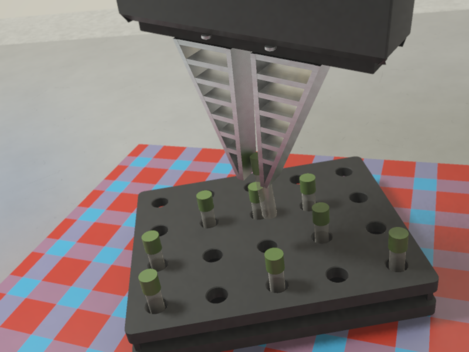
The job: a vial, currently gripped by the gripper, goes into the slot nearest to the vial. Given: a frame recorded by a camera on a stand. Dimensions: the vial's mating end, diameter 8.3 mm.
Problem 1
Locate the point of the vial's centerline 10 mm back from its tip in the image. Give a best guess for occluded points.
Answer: (267, 200)

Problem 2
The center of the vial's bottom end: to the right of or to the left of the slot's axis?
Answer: Right

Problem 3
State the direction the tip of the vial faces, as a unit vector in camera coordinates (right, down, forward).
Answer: [0.19, 0.89, 0.42]

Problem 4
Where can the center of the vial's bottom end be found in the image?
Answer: (269, 215)

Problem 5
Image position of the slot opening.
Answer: (267, 245)

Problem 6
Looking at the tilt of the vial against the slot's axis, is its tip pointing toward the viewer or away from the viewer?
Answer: Toward

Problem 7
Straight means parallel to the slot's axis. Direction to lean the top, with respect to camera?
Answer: Toward the camera.

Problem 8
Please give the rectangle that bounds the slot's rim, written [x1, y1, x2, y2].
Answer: [257, 239, 277, 252]

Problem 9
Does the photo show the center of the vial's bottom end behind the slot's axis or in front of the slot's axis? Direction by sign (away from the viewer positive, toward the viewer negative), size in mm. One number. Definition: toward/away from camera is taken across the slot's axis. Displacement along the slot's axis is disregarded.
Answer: -1.2

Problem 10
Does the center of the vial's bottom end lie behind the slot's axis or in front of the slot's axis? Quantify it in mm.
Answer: In front, 1.2 mm

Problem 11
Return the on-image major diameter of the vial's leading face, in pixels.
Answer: 13 px

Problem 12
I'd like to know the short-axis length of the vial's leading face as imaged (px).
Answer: 7 px

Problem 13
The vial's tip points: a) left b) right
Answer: b

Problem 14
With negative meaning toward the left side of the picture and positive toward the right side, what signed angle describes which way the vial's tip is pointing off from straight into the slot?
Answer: +3.6°

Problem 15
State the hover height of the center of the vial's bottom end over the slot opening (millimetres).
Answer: 22.9 mm

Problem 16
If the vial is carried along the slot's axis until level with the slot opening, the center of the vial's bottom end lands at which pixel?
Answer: (273, 246)
